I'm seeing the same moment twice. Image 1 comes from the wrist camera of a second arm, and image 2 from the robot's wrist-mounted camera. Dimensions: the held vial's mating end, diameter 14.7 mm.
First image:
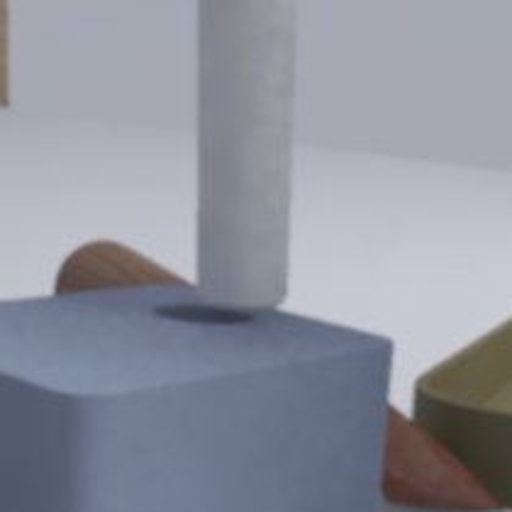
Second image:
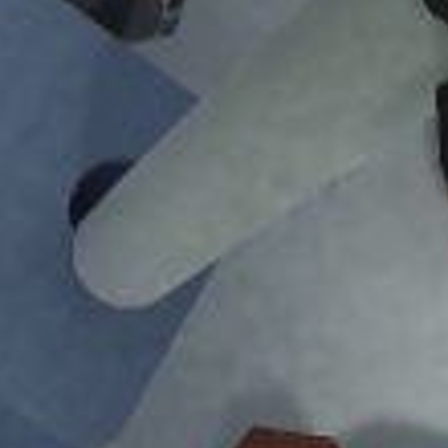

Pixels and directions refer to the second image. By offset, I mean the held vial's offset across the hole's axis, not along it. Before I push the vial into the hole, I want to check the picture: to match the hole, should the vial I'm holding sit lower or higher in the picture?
higher
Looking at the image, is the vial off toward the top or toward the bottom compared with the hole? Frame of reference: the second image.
It's off toward the bottom of the image.
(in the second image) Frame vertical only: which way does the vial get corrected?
Toward the top
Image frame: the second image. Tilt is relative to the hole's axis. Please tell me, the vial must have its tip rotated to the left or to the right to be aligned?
To the left.
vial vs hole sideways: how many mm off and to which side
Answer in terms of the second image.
2 mm, left
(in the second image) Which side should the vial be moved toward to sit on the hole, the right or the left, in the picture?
right
